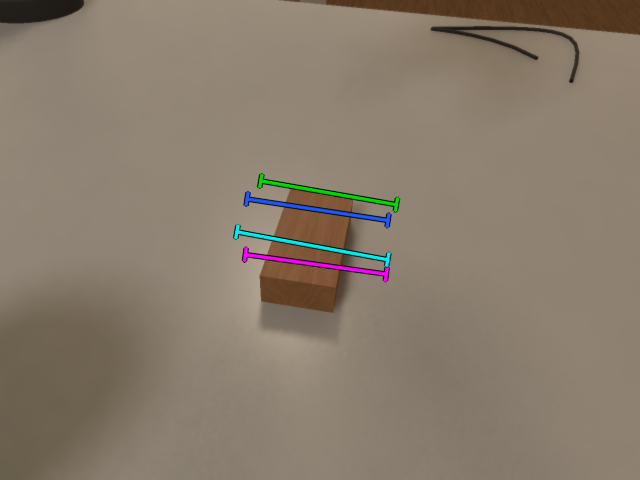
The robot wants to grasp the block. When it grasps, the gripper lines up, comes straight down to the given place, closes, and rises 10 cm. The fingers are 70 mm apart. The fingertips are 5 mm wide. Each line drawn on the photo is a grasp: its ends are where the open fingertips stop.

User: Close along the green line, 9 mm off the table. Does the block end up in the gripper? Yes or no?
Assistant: No
